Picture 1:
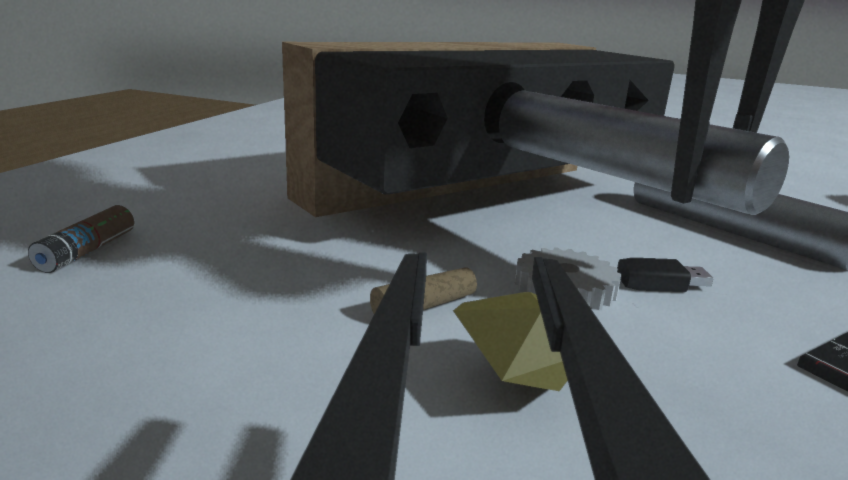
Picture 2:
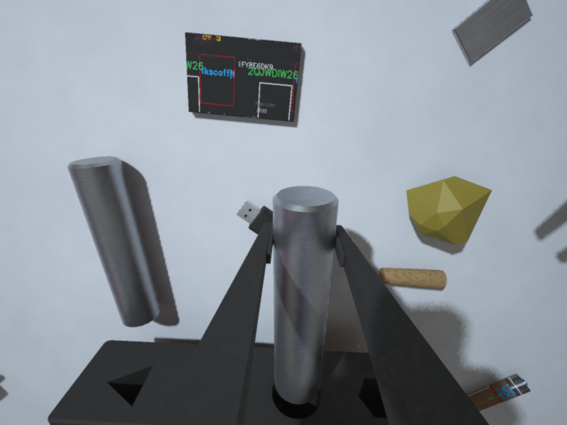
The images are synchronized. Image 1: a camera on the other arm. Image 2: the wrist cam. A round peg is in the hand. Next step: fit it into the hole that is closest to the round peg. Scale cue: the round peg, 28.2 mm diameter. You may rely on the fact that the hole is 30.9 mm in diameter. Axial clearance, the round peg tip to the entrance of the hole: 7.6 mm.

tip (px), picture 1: [517, 119]
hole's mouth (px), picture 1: [507, 113]
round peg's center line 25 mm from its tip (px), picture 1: [555, 127]
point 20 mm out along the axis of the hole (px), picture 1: [535, 120]
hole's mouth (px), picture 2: [296, 392]
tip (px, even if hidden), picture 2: [297, 382]
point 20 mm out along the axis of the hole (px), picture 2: [298, 370]
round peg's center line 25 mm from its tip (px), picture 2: [298, 354]
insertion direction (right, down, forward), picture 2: [-0.02, 0.91, 0.41]
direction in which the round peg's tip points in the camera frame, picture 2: [0.00, 0.90, 0.43]
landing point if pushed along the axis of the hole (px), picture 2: [296, 390]
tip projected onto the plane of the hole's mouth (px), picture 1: [506, 116]
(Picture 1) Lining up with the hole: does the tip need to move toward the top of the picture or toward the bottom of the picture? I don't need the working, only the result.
up
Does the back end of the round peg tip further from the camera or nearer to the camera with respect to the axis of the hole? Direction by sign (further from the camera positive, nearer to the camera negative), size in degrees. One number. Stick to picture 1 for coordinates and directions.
1
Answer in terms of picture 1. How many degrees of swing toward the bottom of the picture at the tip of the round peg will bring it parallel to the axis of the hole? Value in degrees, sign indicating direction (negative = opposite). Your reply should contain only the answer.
-2
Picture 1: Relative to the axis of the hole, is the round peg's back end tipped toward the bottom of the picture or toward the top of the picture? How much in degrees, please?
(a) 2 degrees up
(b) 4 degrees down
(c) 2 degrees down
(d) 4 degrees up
a
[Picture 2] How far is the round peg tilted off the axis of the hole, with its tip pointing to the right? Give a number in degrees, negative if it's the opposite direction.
1
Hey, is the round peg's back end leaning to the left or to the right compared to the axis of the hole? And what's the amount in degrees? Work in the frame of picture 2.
left, 1 degree
